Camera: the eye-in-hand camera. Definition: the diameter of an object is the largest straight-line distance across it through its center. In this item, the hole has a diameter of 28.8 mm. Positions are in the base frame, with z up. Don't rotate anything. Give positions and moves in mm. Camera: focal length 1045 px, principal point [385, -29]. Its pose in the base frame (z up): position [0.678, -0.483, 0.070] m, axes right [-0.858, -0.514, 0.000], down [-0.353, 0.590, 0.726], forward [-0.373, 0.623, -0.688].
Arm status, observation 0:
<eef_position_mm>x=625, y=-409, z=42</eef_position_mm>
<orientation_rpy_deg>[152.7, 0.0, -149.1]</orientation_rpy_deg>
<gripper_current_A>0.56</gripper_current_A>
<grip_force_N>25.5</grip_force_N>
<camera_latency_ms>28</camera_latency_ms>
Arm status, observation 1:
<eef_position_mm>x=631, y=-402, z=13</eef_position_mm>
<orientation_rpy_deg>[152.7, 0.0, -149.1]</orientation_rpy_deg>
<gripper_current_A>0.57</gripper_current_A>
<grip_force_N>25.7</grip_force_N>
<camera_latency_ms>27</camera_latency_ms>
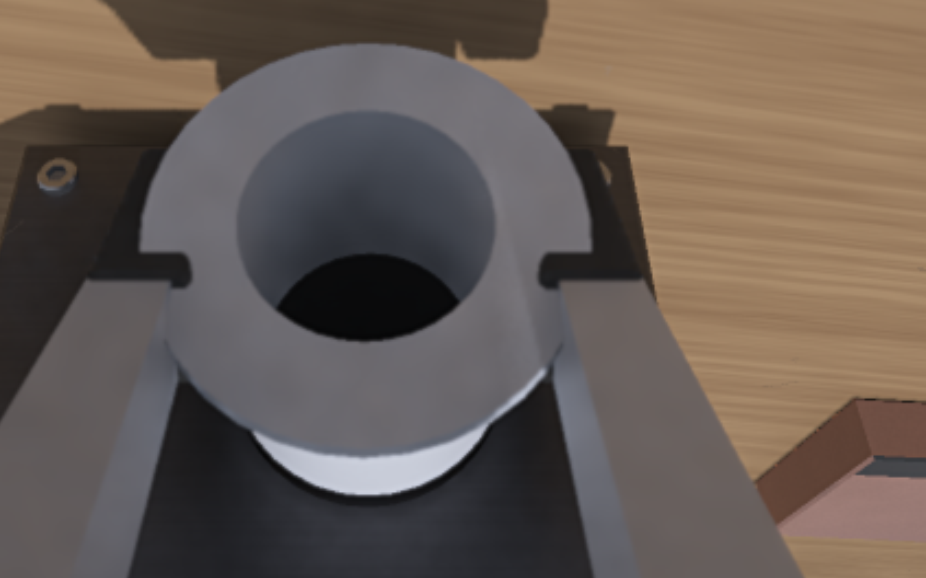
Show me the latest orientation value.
[152.7, 0.0, -149.1]
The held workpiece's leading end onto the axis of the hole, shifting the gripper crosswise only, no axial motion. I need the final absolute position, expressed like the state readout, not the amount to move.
x=631, y=-402, z=13
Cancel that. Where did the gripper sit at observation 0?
x=625, y=-409, z=42
